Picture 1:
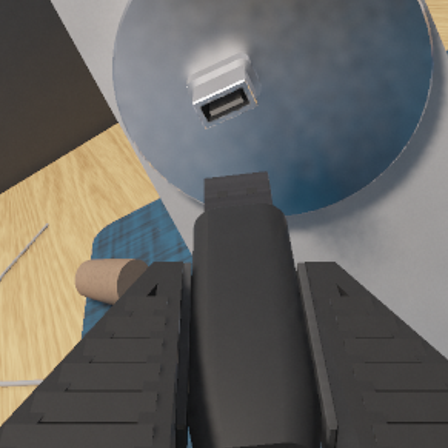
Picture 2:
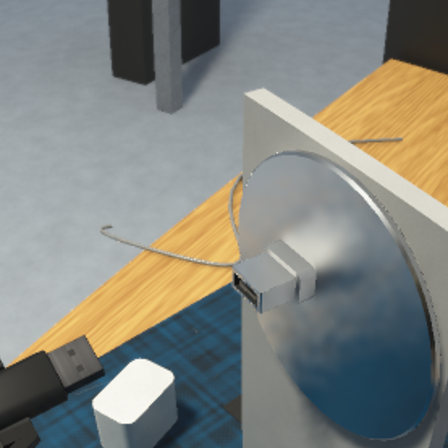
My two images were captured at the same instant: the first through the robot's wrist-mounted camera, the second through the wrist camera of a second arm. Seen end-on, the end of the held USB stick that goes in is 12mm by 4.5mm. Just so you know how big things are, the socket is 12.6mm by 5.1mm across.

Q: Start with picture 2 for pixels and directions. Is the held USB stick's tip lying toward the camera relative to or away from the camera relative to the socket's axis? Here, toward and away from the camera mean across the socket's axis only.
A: Toward
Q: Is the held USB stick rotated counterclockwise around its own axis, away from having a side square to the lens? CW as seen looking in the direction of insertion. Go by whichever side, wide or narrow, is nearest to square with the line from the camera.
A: Yes
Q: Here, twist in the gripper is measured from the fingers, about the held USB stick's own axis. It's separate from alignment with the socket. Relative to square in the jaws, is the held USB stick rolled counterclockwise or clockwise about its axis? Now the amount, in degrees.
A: Counterclockwise, 8°
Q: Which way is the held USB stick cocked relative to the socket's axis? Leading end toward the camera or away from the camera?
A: Toward
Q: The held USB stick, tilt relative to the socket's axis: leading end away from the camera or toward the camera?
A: Toward
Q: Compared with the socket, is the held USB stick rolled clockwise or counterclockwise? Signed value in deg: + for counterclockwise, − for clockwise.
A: -18
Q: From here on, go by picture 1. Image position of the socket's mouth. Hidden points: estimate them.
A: (225,105)
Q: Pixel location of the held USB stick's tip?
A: (237,184)
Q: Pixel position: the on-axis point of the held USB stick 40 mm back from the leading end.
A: (250,368)
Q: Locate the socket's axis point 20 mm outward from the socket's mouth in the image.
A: (227,135)
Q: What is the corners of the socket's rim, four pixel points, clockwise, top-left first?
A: (199,106), (242,87), (250,103), (208,122)
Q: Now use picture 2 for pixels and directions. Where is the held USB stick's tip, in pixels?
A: (95,354)
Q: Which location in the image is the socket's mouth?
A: (245,289)
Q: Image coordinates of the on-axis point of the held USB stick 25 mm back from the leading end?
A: (14,395)
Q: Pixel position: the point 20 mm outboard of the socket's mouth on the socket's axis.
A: (189,314)
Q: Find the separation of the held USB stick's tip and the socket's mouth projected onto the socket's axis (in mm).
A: 52 mm
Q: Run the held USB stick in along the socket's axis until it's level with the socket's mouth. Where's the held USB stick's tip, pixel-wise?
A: (250,286)
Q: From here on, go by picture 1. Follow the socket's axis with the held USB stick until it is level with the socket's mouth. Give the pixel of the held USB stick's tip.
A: (229,90)
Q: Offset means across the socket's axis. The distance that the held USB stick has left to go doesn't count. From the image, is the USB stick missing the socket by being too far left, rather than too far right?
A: No
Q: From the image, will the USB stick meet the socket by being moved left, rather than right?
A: Yes
